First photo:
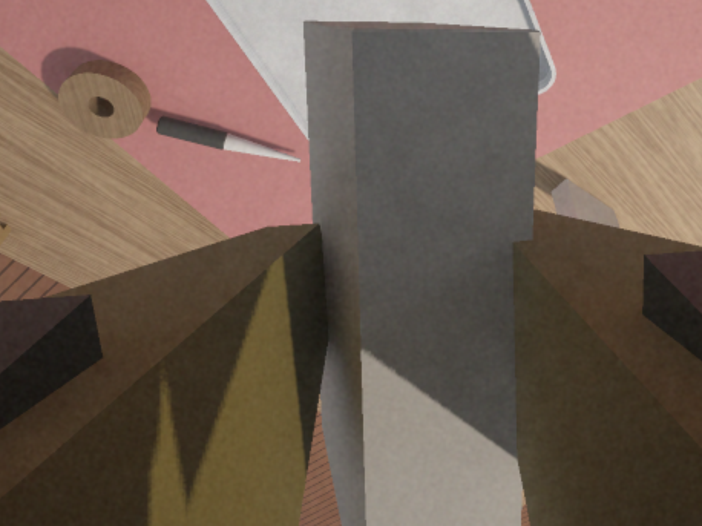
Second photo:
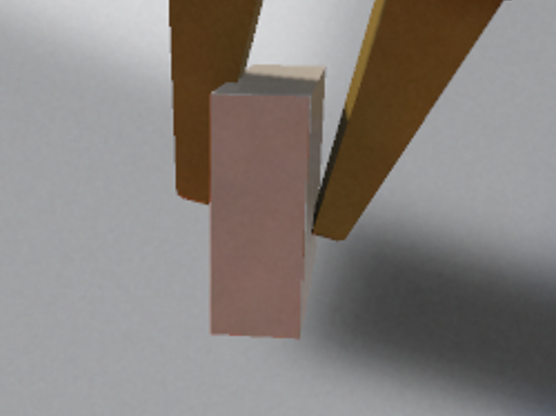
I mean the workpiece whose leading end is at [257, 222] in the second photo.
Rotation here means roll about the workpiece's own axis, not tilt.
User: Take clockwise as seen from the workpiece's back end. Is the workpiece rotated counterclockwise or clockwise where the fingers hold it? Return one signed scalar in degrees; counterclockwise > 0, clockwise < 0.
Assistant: -14

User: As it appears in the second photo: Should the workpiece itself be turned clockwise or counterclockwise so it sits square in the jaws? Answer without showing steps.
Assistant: clockwise

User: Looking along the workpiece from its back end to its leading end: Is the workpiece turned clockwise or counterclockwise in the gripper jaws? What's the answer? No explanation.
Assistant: clockwise
